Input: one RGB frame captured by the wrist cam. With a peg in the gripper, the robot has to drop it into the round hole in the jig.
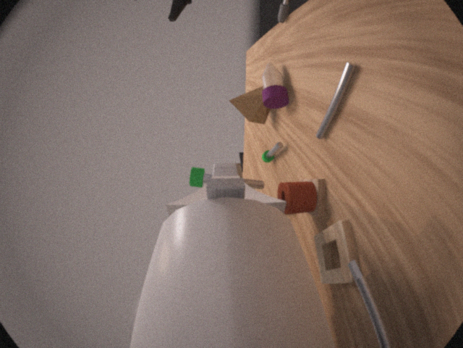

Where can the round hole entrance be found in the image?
(282, 196)
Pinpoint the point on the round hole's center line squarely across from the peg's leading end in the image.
(271, 197)
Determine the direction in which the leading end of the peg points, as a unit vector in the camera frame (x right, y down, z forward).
[0.99, 0.12, 0.11]
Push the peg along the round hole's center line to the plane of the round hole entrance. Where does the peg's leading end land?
(273, 184)
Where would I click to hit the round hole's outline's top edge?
(282, 191)
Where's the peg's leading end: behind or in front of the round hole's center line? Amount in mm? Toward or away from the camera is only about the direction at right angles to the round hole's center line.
Hard to tell from this view: somewhere between 20.0 mm behind and 30.0 mm behind. I'd look again from closer, or from another side.
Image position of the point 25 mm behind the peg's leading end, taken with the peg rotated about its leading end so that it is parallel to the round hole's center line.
(235, 186)
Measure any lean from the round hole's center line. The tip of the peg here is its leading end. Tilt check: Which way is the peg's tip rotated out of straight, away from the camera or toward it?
The tip is rotated 5° away from the camera.
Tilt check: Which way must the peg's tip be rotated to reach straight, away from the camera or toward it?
The tip must be rotated 5° toward the camera.
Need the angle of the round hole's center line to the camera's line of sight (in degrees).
71°
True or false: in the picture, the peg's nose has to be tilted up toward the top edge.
True
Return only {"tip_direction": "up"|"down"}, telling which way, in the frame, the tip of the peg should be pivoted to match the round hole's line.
{"tip_direction": "up"}
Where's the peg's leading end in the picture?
(263, 185)
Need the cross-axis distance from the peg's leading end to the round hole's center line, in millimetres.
28.1 mm
